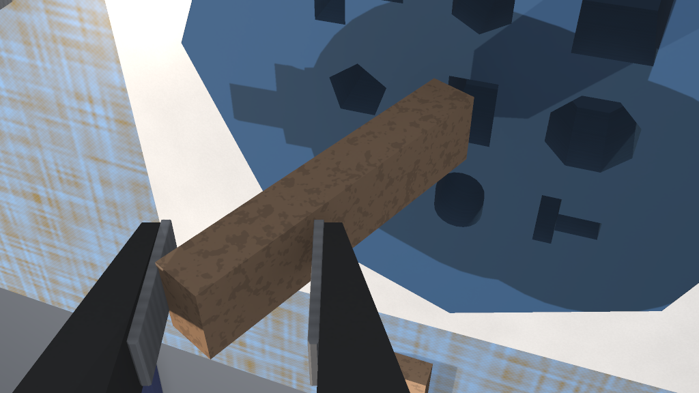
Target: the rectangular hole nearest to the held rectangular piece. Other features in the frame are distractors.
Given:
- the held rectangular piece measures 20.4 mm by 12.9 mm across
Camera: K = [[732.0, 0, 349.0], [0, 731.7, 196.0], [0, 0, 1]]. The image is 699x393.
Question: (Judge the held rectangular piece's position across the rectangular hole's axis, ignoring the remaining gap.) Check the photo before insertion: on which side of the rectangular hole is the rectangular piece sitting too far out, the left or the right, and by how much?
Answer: The left, 4.1 mm
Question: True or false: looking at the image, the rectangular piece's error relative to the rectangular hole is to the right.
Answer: False
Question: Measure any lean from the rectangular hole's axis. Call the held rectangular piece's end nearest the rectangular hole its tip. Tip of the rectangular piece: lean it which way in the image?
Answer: Left
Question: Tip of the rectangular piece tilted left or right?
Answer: Right
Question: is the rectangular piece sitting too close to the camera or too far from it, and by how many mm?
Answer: too close to the camera, 3.5 mm
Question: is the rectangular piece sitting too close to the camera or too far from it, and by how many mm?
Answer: too close to the camera, 3.5 mm
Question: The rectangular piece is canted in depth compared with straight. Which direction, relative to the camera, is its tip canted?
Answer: Toward the camera
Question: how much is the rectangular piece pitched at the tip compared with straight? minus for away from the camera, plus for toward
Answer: +6.6°
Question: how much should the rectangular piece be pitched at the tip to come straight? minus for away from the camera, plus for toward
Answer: -6.6°
